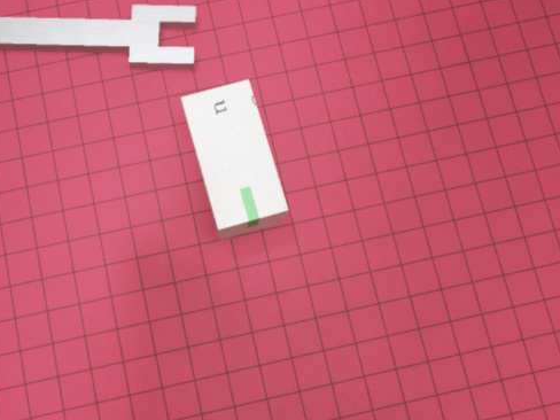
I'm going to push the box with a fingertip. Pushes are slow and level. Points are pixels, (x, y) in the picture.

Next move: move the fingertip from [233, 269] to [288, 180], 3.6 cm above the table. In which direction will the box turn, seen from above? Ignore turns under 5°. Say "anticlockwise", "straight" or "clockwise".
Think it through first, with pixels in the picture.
In the picture, it goes mostly up.
The center of mass is at [233, 163]. Projected to the push's height, it's at [233, 157].
The push's line passes right of the center of mass.
Pushing up, right of the center of mass, turns it counterclockwise.
Answer: anticlockwise
